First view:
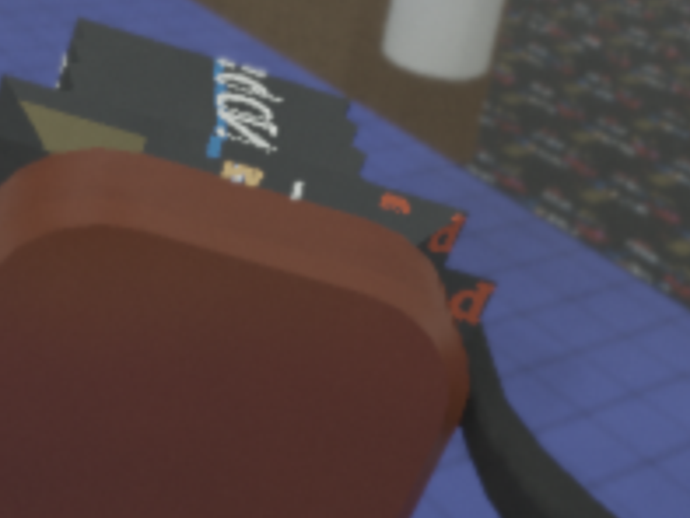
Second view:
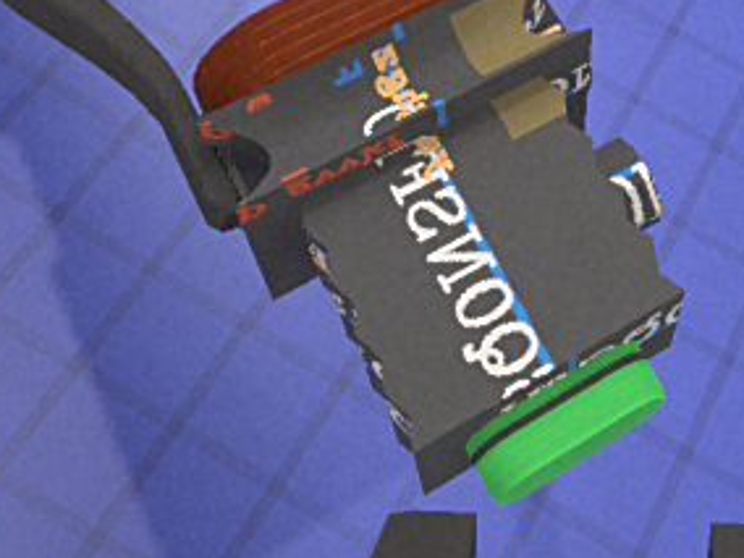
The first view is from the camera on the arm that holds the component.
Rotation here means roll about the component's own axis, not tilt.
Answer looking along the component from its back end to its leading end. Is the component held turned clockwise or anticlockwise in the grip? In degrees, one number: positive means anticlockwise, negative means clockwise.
-17.5
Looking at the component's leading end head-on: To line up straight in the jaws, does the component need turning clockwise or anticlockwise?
Clockwise
